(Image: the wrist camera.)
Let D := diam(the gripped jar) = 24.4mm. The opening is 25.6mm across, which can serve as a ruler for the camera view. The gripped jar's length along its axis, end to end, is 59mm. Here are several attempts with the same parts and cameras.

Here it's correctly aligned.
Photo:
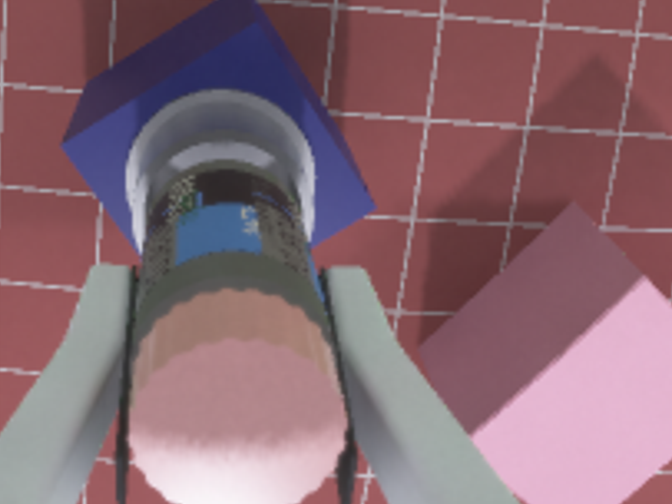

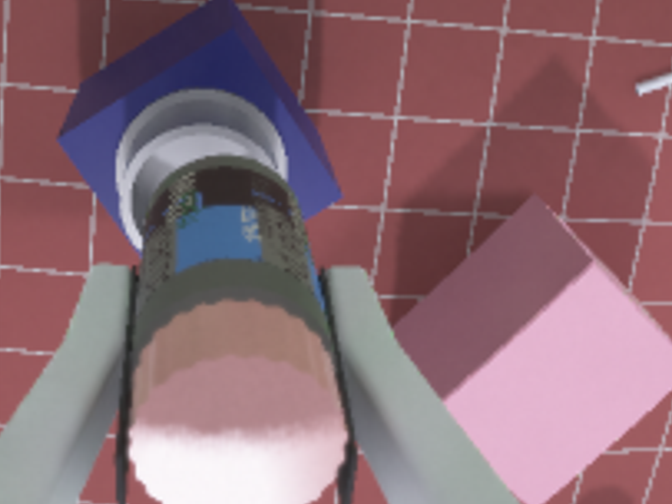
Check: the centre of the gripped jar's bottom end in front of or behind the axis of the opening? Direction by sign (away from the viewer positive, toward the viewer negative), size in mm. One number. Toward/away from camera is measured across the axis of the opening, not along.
-6
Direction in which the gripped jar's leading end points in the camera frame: [-0.02, -0.24, 0.97]

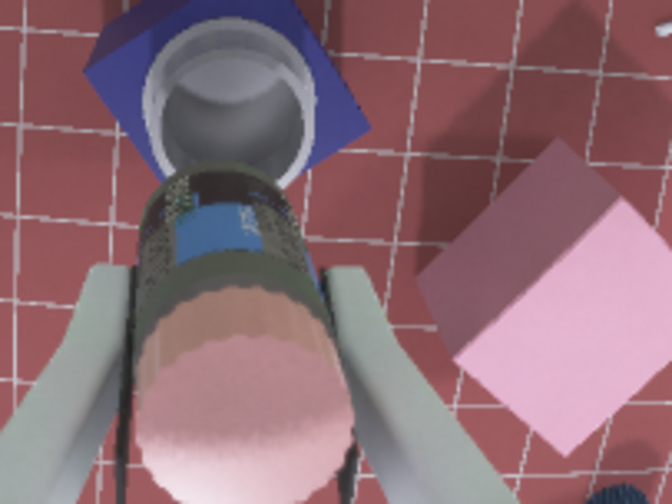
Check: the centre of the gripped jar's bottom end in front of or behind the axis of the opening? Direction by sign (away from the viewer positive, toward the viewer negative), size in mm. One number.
8
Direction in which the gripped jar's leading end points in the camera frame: [-0.05, -0.18, 0.98]

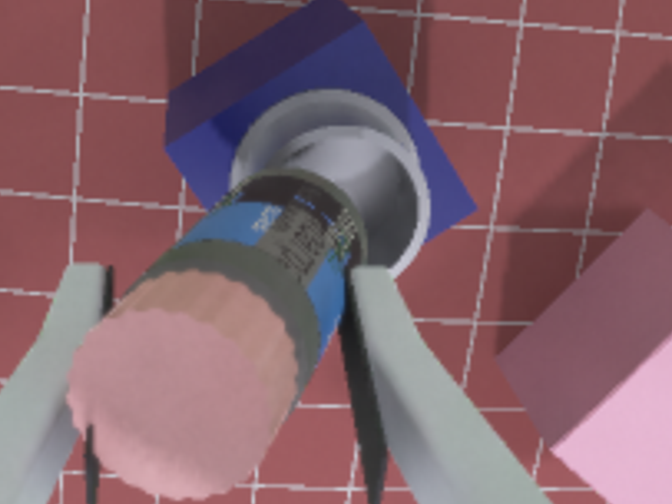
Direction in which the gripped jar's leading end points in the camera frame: [0.29, -0.13, 0.95]

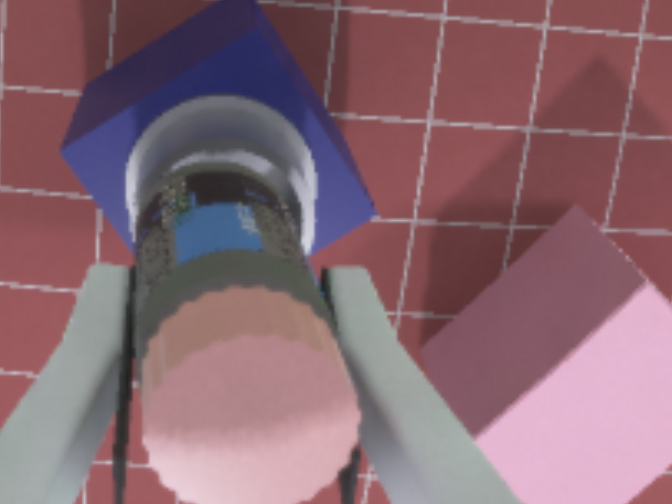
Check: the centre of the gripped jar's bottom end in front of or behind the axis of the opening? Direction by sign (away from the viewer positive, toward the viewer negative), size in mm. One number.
-1
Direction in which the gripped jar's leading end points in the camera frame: [-0.08, -0.18, 0.98]

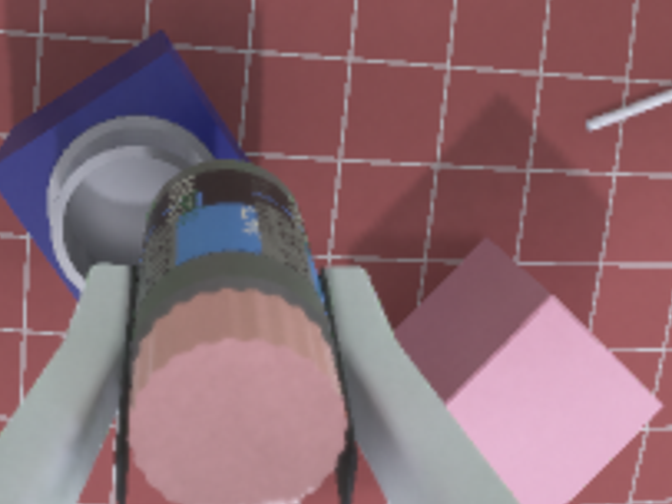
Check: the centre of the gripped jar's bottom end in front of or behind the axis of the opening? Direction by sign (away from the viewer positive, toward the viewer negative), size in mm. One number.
-2
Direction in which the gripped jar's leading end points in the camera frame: [-0.02, -0.19, 0.98]

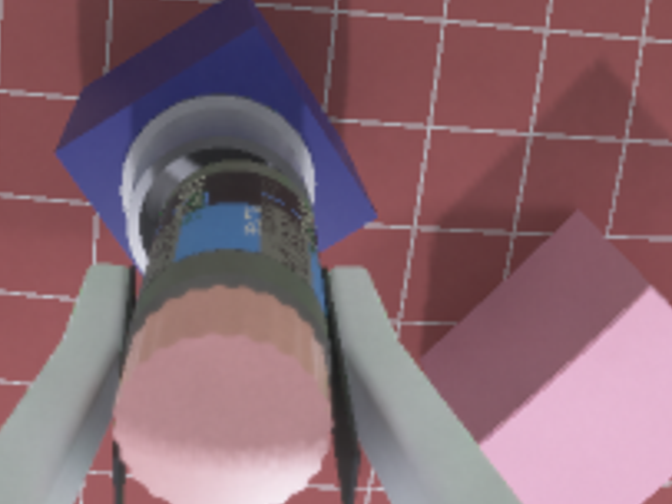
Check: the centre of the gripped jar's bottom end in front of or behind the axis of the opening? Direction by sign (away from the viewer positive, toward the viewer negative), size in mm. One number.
1
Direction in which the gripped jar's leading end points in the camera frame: [0.05, -0.18, 0.98]

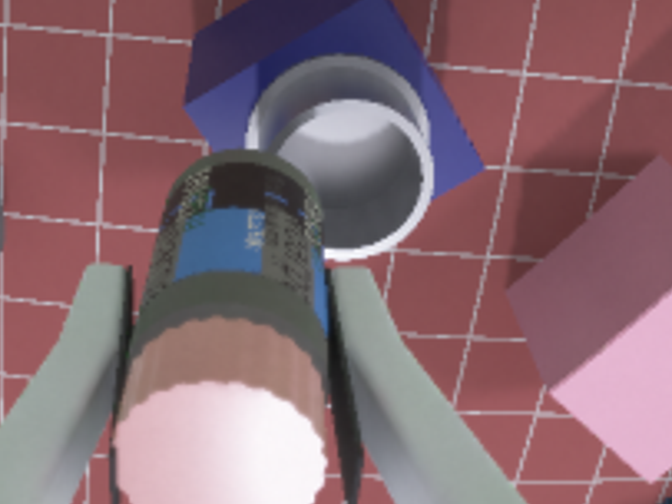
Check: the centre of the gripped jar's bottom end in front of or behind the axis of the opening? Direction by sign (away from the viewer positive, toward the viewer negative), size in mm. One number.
-3
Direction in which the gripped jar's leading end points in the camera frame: [0.07, -0.30, 0.95]
